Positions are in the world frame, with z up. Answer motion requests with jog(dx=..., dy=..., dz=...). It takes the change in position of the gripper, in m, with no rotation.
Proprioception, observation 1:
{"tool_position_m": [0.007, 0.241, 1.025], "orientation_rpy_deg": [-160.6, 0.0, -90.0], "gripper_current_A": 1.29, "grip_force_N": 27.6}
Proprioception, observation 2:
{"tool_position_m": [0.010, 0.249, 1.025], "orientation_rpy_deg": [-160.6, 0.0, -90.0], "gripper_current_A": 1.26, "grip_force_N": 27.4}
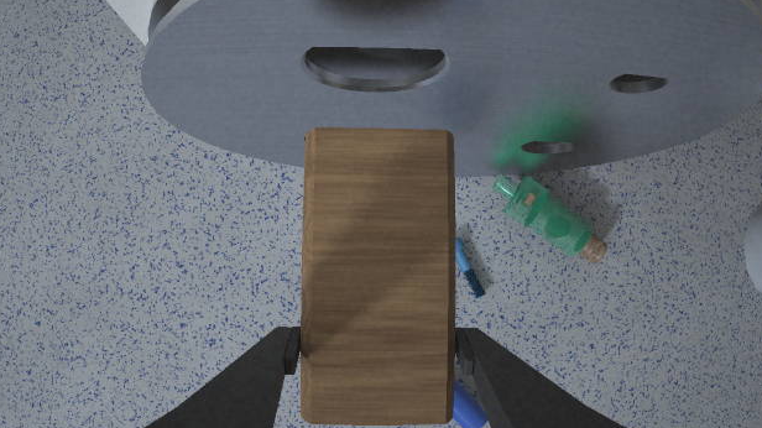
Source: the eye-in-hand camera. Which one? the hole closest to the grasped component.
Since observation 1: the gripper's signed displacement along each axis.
[0.003, 0.008, 0.000]
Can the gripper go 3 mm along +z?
jog(dx=0.000, dy=0.000, dz=0.003)
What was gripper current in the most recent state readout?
1.26 A
